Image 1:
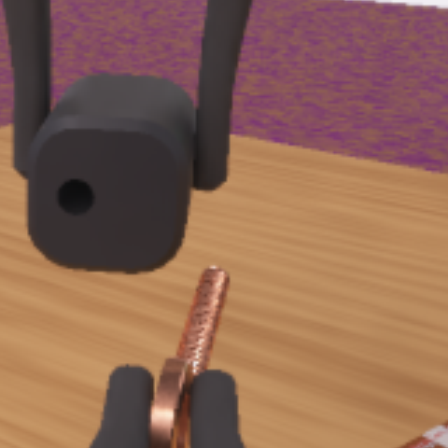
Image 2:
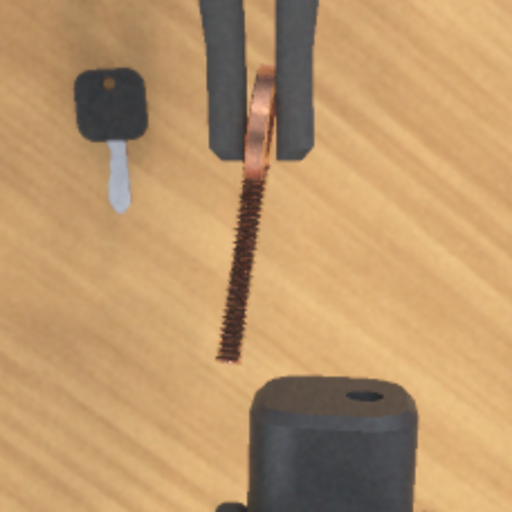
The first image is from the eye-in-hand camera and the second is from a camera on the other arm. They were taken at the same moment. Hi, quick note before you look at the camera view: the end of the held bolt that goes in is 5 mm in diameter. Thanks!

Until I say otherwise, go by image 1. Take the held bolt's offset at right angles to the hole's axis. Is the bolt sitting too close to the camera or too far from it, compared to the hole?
Too far
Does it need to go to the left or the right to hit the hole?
left
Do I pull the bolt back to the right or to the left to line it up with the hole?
left
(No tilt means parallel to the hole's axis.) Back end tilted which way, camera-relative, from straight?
Away from the camera.
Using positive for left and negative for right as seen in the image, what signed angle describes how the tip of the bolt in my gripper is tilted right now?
-4°
